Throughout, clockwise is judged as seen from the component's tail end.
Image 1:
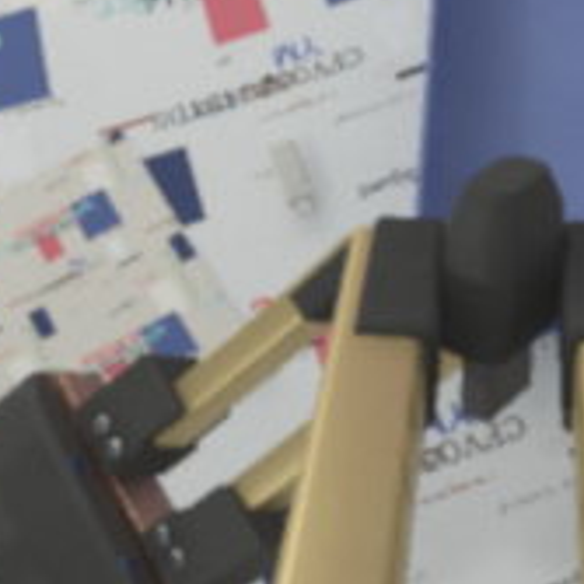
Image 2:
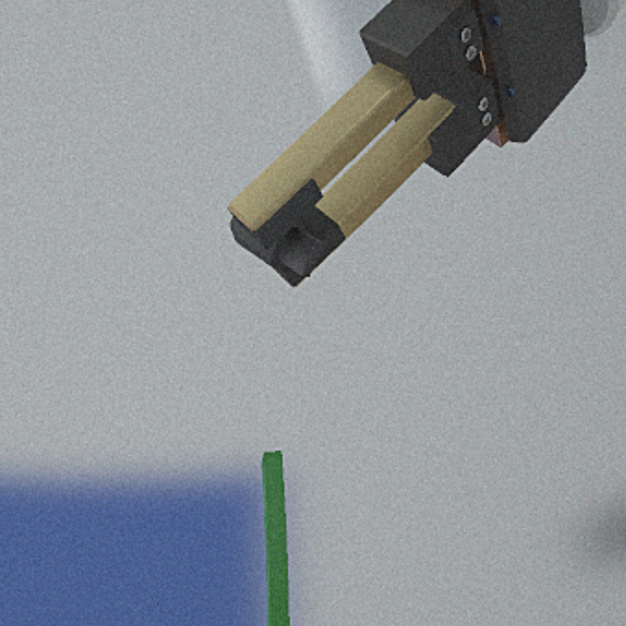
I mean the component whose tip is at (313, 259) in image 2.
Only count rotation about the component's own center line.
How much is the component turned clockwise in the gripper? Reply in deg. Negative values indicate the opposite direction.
+29.6
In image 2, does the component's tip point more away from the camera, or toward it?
Toward
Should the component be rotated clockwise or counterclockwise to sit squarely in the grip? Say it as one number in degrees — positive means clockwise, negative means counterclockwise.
-29.6
